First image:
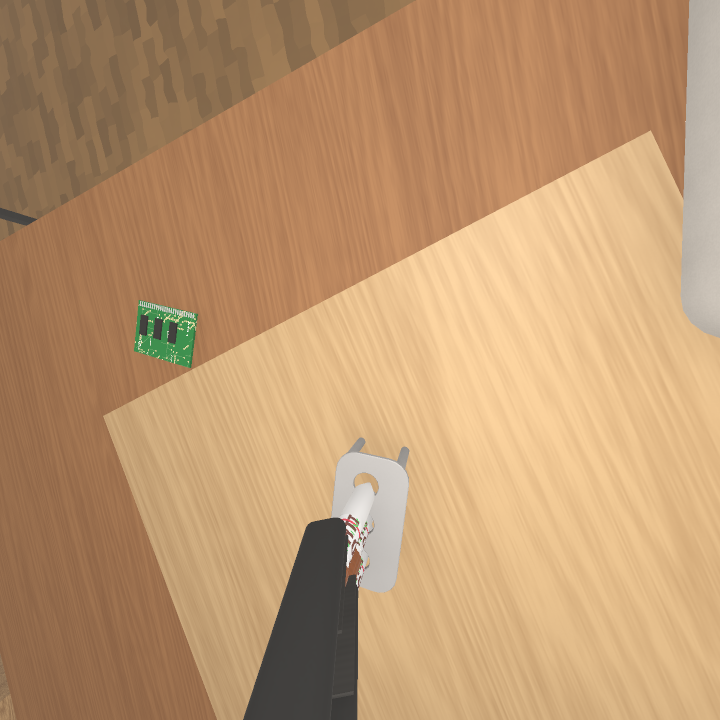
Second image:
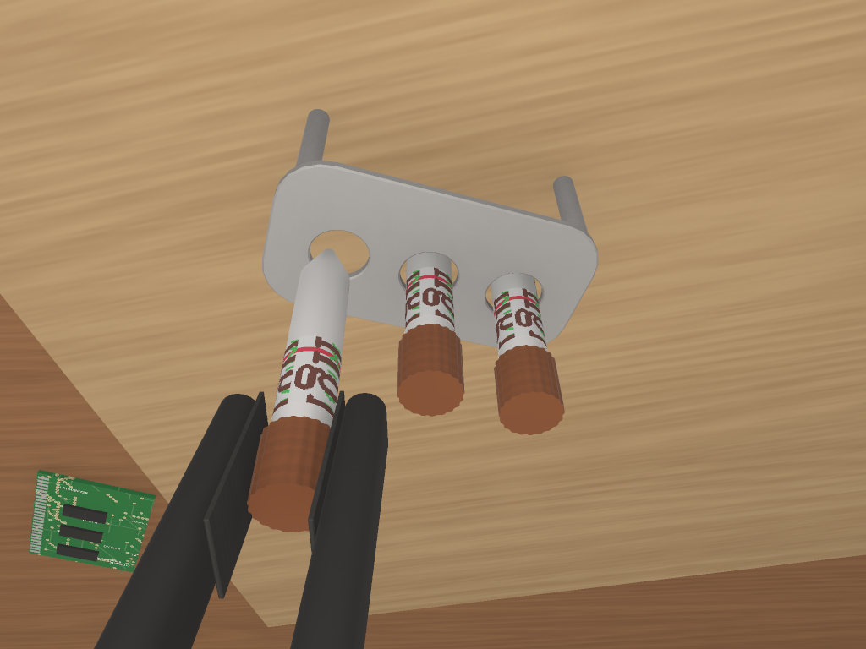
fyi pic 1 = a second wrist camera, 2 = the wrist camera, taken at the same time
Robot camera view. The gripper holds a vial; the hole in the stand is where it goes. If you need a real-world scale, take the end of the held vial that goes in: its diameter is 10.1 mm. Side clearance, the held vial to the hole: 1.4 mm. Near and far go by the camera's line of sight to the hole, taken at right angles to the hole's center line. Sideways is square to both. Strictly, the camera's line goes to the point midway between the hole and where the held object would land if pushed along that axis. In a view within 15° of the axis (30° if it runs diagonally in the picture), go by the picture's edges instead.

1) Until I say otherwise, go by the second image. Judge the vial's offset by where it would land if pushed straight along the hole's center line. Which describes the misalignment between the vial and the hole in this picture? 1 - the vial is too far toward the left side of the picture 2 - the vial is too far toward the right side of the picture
1

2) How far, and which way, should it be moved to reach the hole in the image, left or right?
2.2 mm right
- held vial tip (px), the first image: (368, 484)
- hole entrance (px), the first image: (365, 485)
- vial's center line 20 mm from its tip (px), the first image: (357, 509)
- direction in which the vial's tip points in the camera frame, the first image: [0.27, -0.08, 0.96]
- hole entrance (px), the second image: (339, 255)
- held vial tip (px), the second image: (328, 253)
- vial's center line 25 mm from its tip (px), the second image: (316, 333)
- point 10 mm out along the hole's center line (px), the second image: (335, 284)
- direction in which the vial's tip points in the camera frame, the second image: [-0.01, -0.68, 0.74]
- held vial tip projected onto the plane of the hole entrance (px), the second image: (330, 246)
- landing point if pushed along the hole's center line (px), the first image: (370, 482)

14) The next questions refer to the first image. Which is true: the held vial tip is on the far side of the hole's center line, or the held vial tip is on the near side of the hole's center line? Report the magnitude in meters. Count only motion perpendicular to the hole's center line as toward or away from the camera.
0.0029 m to the near side

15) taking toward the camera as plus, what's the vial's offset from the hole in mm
+2.9 mm
